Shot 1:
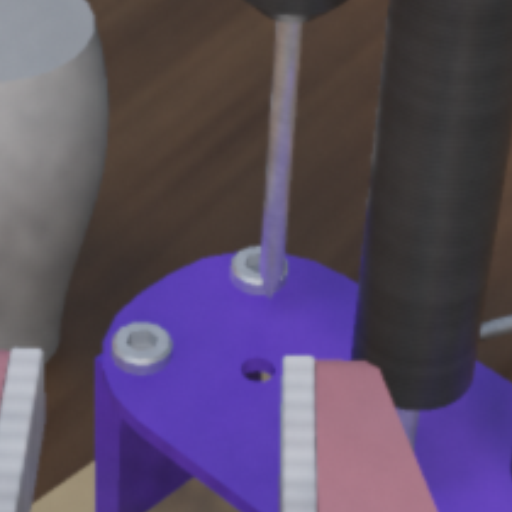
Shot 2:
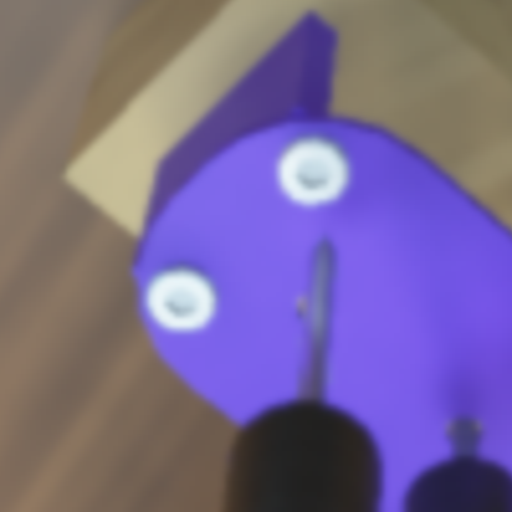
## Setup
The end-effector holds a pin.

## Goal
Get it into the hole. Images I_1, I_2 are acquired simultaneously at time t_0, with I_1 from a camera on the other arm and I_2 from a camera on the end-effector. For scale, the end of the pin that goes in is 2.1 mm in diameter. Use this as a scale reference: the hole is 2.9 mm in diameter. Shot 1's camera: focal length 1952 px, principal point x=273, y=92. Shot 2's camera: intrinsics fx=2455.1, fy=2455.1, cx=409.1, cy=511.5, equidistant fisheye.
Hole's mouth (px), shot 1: x=257, y=369
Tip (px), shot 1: x=269, y=297
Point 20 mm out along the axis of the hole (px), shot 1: x=271, y=180
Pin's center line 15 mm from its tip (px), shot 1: x=279, y=157
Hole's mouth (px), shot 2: x=315, y=309
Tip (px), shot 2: x=325, y=235
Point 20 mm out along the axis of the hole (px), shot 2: x=302, y=452
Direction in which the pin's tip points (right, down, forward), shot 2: [0.01, -0.53, 0.85]
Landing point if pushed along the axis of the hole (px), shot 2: x=326, y=224
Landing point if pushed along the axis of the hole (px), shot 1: x=268, y=313
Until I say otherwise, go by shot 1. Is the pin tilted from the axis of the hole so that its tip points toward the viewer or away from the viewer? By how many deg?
1° toward
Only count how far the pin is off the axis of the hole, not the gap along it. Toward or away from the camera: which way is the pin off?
Away from the camera
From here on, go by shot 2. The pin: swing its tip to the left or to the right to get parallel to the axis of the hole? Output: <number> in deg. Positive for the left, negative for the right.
0
